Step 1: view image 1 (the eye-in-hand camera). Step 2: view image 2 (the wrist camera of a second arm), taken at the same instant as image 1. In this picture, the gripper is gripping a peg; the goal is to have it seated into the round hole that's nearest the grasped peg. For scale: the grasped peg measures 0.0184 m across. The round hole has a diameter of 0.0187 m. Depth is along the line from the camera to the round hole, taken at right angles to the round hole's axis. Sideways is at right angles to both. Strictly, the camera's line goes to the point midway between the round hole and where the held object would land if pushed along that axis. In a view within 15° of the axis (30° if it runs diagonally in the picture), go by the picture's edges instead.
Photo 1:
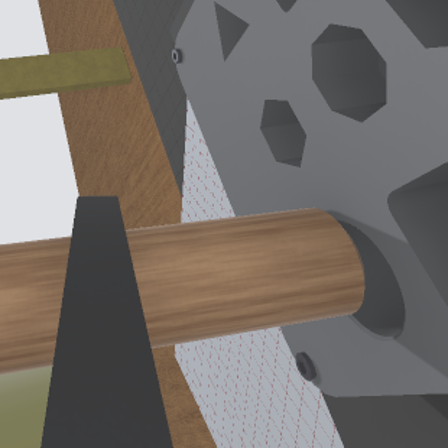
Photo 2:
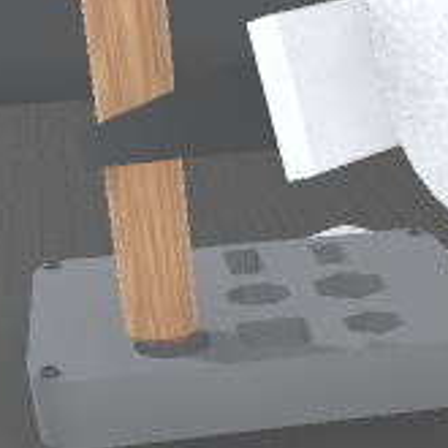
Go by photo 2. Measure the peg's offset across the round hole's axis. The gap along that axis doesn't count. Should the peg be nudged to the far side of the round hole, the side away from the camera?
No

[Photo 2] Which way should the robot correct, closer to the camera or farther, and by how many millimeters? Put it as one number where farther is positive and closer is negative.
-4 mm

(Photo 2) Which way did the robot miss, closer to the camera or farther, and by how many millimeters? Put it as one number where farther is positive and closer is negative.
+4 mm

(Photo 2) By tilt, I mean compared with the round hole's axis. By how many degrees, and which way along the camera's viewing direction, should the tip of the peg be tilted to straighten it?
4° away from the camera

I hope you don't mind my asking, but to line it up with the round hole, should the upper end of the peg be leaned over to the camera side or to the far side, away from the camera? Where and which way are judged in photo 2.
Camera side

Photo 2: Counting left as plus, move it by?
-2 mm

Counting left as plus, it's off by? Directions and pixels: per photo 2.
2 mm

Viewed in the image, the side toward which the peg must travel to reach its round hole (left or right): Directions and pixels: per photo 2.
Right
